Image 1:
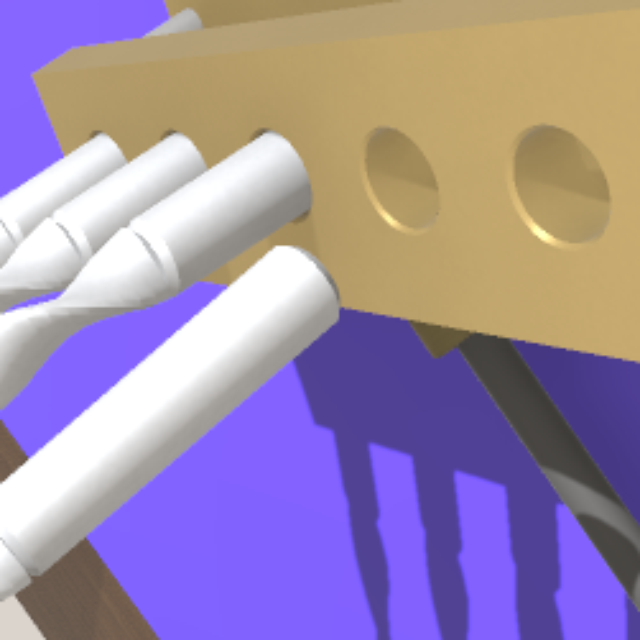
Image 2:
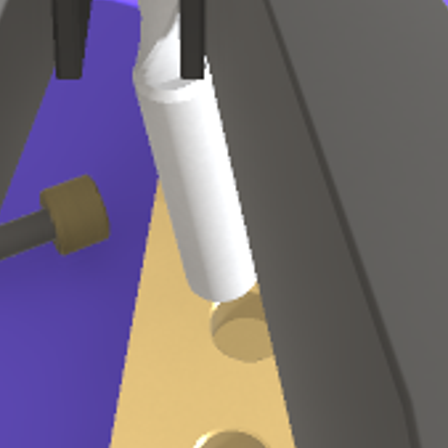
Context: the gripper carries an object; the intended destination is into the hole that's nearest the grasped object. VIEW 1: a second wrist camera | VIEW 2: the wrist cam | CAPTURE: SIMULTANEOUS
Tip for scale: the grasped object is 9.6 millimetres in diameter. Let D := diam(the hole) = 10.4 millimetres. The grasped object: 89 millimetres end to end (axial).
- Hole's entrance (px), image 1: x=398, y=182
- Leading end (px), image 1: x=312, y=279
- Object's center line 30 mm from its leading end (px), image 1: x=78, y=480
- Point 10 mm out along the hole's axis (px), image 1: x=313, y=237
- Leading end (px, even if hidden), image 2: x=223, y=274
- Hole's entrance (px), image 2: x=248, y=323
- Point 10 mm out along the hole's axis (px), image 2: x=250, y=282
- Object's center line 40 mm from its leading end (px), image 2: x=173, y=64
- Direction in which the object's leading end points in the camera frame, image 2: [0.16, 0.75, 0.64]
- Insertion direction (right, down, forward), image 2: [0.01, 0.74, 0.67]
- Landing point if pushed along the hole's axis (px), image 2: x=222, y=321
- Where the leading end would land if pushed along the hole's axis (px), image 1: x=408, y=215
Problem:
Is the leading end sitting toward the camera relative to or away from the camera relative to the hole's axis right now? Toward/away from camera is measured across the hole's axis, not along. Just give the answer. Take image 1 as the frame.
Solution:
Away
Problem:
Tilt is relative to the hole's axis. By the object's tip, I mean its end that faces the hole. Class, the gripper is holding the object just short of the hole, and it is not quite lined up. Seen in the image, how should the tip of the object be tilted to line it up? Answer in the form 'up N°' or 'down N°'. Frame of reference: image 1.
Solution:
down 8°
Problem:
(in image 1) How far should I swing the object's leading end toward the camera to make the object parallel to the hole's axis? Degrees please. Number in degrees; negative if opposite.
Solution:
-4
